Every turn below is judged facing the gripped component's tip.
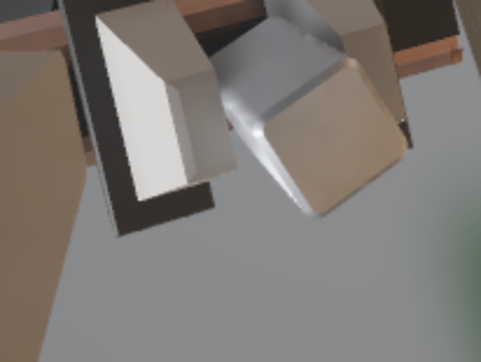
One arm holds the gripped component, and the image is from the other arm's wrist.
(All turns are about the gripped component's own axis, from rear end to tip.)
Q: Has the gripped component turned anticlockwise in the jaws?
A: Yes
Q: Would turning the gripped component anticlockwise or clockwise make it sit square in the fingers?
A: Clockwise
